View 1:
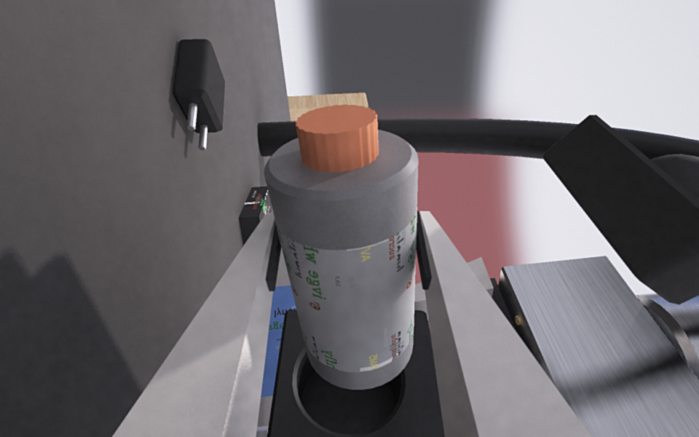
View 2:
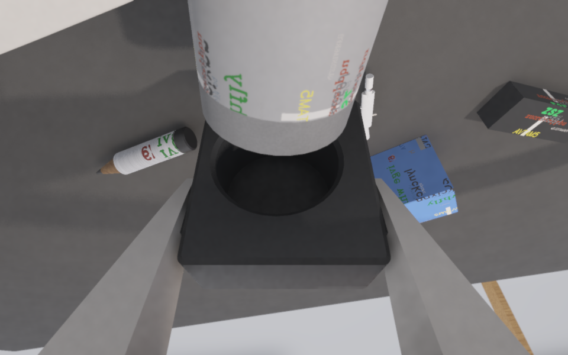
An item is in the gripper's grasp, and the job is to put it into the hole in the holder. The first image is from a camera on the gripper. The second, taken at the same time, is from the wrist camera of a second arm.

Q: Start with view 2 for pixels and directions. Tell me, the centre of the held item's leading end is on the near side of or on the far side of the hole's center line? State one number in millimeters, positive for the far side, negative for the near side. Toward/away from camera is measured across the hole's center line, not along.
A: -4
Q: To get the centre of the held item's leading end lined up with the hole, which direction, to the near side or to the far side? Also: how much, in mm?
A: Far side, 4 mm
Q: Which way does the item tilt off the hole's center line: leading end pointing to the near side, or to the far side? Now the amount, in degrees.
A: Near side, 6°
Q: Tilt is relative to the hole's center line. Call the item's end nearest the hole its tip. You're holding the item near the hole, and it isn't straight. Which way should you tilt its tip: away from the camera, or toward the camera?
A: away
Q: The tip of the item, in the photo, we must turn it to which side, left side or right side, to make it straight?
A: right
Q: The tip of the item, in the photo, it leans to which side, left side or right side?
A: left
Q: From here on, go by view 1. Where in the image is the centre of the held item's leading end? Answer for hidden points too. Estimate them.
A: [359, 341]
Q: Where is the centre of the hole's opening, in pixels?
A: [349, 375]
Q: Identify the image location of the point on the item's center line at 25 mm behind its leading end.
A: [355, 305]
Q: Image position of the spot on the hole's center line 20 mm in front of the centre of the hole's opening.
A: [350, 355]
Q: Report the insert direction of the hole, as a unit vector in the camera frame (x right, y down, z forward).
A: [-0.02, 0.76, 0.65]
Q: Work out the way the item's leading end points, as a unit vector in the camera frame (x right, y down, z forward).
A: [0.08, 0.82, 0.57]
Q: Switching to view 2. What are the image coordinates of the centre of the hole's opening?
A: [277, 156]
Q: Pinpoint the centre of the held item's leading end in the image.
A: [275, 108]
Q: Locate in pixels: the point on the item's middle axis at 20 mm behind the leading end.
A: [281, 53]
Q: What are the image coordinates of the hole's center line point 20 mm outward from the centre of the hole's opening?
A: [276, 124]
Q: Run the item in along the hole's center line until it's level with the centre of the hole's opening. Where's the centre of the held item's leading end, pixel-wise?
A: [277, 163]
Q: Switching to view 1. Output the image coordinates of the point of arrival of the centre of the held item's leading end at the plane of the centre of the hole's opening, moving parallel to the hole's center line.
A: [357, 374]
